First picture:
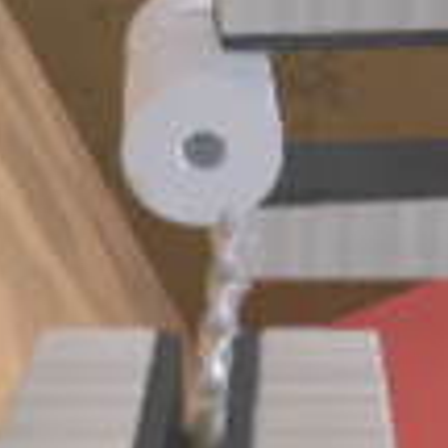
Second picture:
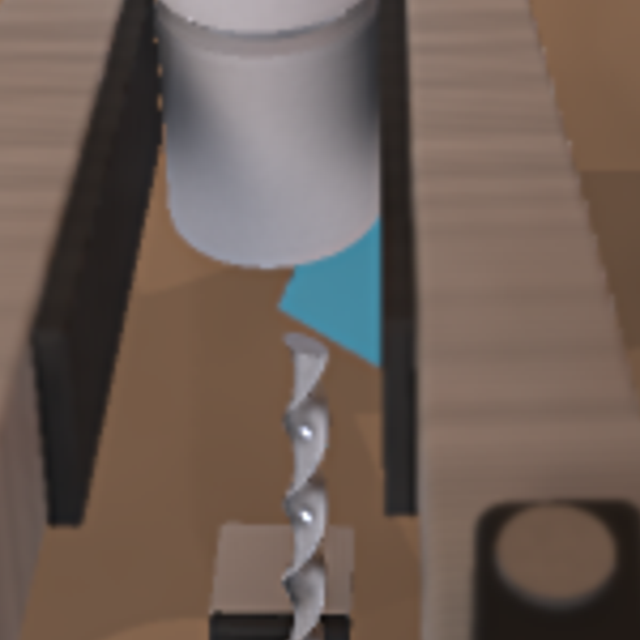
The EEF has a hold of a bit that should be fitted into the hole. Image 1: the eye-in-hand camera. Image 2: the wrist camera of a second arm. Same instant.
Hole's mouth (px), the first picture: (202, 152)
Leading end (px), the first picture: (237, 222)
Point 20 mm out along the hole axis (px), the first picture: (209, 250)
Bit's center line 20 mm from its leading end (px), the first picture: (223, 326)
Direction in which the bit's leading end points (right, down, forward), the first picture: [0.00, -0.29, 0.96]
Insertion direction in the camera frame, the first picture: [-0.10, -0.33, 0.94]
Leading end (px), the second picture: (305, 345)
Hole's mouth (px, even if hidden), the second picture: (277, 194)
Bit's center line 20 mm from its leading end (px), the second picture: (304, 526)
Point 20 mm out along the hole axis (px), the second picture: (287, 408)
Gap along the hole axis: 11.3 mm
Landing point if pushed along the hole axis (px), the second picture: (300, 219)
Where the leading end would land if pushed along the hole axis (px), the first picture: (231, 169)
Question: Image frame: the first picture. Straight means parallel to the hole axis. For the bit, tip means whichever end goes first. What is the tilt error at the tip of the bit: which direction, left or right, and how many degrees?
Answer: Right, 6°
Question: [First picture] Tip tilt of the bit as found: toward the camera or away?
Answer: As found, the tip is tilted 3° away from the camera.
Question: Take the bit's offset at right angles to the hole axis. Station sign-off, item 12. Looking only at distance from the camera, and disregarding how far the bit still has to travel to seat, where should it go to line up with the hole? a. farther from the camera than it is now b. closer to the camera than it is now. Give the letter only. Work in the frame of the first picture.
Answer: b
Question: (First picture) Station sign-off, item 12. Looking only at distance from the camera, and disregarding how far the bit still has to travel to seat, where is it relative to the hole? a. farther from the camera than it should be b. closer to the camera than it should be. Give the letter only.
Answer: a
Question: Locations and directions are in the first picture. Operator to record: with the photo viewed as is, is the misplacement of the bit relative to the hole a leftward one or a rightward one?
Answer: Rightward
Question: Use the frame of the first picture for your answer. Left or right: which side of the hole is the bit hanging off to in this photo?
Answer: right
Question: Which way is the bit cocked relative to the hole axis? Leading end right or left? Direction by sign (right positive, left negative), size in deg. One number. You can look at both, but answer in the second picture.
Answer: 2
